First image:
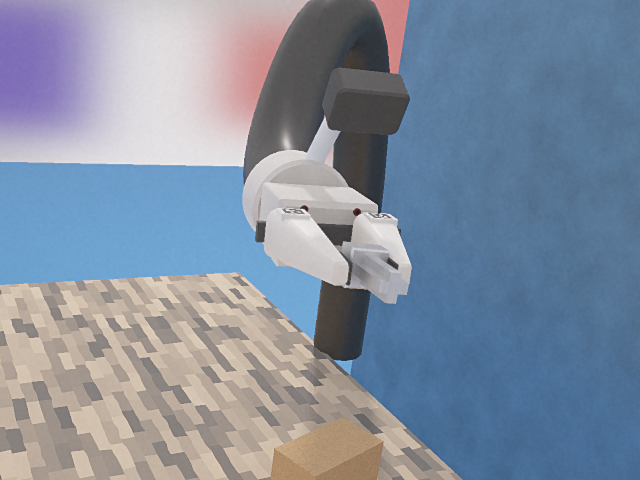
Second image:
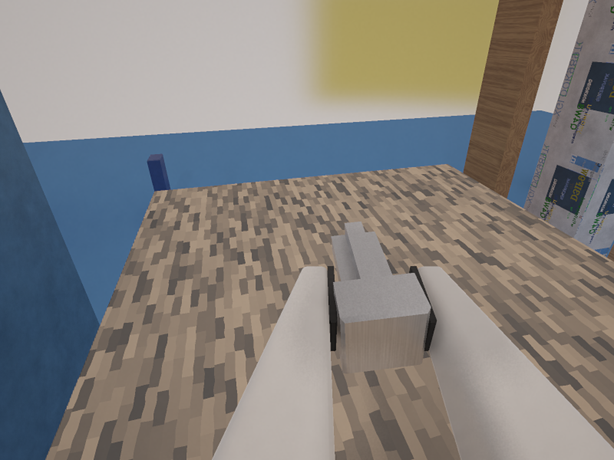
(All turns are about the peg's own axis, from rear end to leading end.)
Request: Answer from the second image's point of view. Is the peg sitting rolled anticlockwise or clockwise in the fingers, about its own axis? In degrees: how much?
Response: Anticlockwise, 4°
